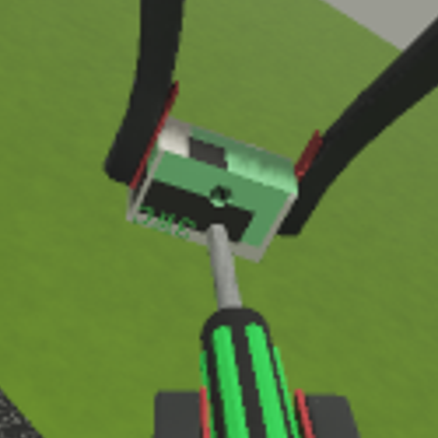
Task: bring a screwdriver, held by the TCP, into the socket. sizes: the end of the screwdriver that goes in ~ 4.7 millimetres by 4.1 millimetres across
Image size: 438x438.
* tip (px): (216, 232)
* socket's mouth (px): (220, 195)
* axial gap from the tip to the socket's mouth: 0.020 m
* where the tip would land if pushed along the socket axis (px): (213, 182)

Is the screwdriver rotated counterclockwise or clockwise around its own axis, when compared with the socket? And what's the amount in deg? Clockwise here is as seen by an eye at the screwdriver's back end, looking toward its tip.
Can't tell exactly from this view: probably between 23° clockwise and 27° counterclockwise. A closer look or another angle would help.

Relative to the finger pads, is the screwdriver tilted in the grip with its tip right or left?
left

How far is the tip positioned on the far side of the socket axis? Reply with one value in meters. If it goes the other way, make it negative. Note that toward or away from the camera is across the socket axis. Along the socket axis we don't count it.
-0.004

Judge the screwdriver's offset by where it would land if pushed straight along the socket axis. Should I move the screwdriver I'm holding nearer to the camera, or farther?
I should move it farther.

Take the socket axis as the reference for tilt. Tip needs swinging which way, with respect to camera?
Toward the camera.

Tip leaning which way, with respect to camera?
Away from the camera.

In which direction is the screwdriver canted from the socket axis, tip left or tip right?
left

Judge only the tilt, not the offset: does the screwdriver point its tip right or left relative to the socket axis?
left
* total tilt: 9°
